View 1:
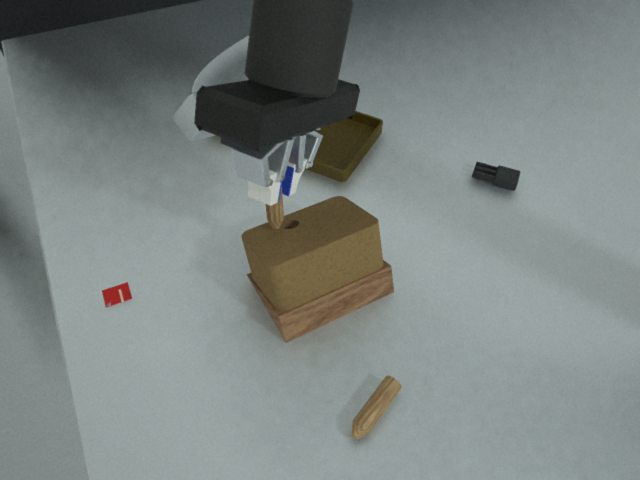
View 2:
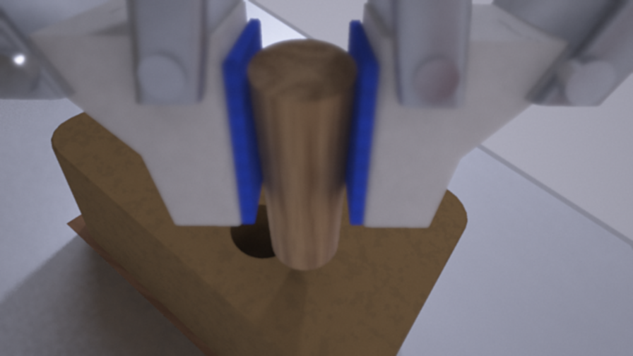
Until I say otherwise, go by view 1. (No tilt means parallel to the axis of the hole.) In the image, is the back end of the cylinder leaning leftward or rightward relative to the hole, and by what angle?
Rightward, 8°

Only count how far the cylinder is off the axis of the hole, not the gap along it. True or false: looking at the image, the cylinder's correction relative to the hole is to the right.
True

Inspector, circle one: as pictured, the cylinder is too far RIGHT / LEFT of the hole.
Left

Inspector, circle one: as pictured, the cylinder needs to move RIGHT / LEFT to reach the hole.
Right

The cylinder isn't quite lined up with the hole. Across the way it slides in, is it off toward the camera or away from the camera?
toward

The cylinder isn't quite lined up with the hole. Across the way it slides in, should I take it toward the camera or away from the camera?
away

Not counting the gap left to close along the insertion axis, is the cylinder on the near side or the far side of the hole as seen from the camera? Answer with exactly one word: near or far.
near

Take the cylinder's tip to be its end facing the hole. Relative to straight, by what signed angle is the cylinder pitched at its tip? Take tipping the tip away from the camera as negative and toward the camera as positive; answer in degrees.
+9°

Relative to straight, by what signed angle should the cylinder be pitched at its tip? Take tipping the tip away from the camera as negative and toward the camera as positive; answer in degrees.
-9°

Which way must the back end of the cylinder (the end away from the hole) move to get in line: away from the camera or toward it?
Toward it
